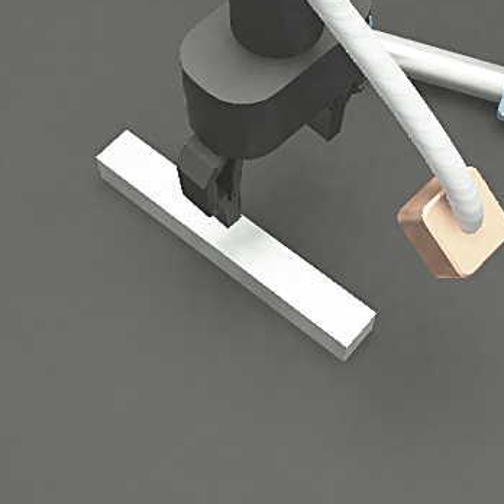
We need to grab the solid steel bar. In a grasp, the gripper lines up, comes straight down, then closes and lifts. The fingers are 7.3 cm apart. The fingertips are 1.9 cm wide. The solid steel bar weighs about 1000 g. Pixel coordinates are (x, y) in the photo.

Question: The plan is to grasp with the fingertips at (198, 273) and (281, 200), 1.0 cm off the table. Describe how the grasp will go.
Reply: It's held firmly, and lifts cleanly.
